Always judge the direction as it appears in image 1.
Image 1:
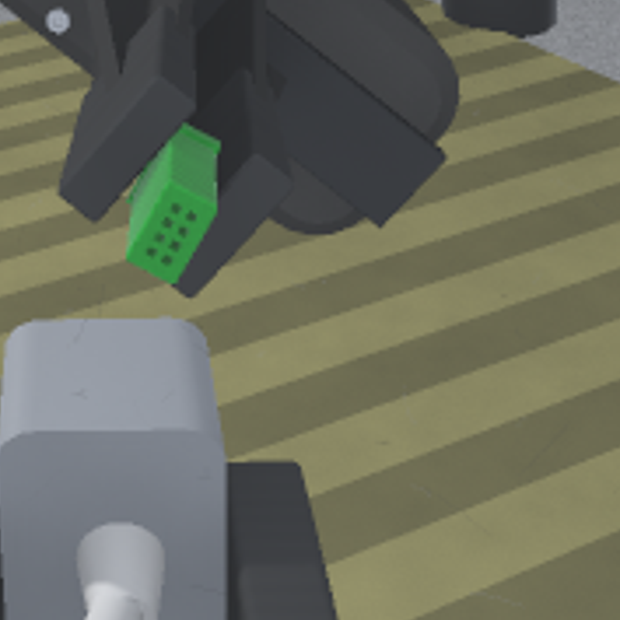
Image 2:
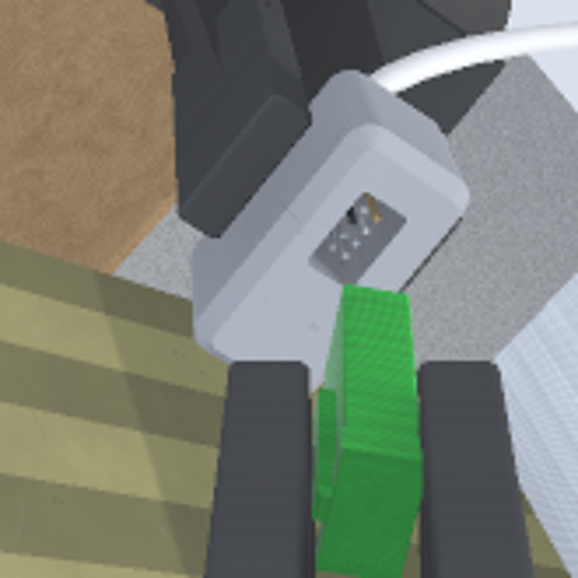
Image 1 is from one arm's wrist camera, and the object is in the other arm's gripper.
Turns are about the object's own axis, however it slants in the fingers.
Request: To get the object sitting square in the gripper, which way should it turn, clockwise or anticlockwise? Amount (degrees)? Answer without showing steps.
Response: Clockwise, 12°
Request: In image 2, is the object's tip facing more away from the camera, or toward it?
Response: Away
